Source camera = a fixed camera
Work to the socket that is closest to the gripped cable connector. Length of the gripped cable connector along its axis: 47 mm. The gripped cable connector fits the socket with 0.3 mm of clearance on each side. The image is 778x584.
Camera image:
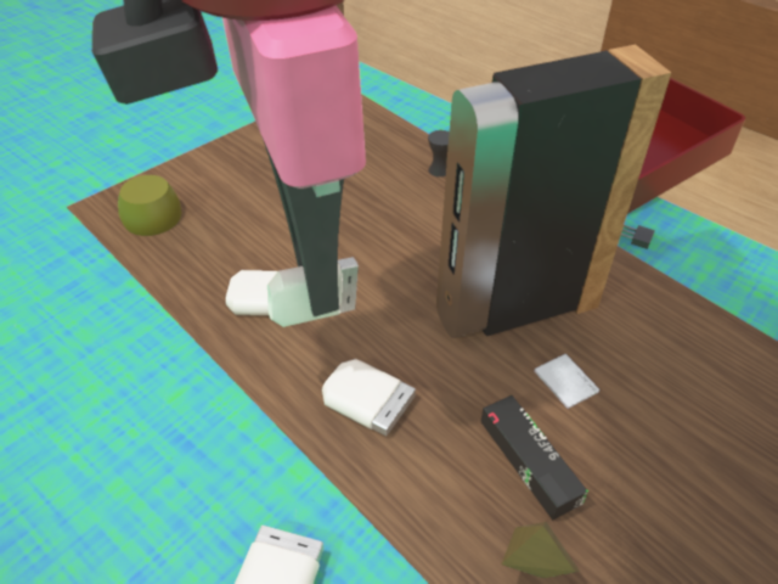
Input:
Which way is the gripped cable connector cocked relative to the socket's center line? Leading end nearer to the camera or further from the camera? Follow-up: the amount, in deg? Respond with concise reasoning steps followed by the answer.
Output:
If it were straight, the gripped cable connector would be seen about 78° from end-on
It's seen about 73° from end-on
Its tail end leans 78 - 73 = 5° nearer to the camera, so its leading end points further from the camera
=> 5° further

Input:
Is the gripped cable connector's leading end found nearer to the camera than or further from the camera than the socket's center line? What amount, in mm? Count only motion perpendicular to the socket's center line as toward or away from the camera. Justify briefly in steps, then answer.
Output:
Leading end at (354, 283), socket at (453, 249)
Gap along the axis ≈ 61.4 mm
Pushed straight in, it lands at (457, 256)
Its miss has a component of 2.2 px nearer to the camera
Scale that way ≈ 0.62 px/mm
Offset = 2.2 / 0.62 = 3.5 mm
=> 3.5 mm nearer
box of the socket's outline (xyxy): [448, 222, 458, 275]
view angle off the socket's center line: 70°
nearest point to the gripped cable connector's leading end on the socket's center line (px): (350, 275)
